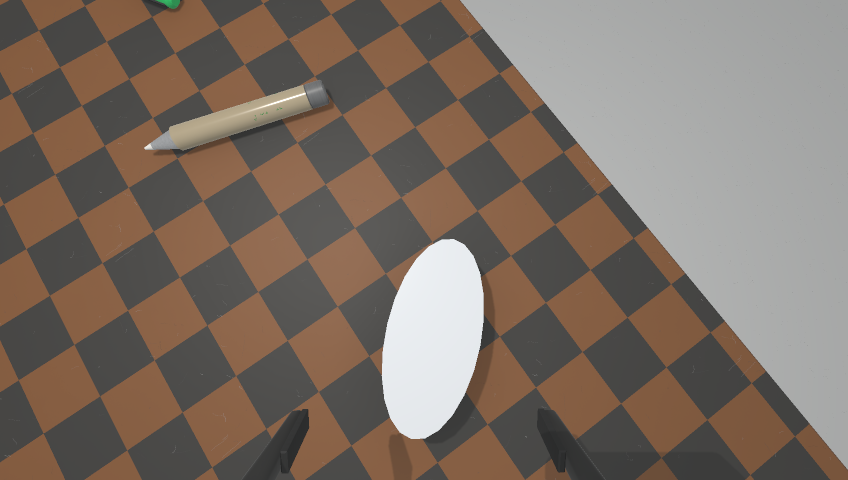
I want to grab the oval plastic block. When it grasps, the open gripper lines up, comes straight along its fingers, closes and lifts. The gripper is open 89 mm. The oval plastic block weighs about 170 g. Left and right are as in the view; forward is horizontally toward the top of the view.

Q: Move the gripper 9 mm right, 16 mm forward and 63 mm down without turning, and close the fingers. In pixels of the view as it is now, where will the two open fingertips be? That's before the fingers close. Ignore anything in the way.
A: (359, 356) and (518, 355)

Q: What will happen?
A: The fingers miss it, and close on air.

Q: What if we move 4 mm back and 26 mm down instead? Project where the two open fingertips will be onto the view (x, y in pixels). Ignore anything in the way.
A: (325, 412) and (520, 412)

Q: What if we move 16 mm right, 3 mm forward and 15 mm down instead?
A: (356, 400) and (562, 400)

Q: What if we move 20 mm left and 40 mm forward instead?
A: (265, 313) and (482, 313)

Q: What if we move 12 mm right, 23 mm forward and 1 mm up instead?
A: (341, 356) and (564, 356)
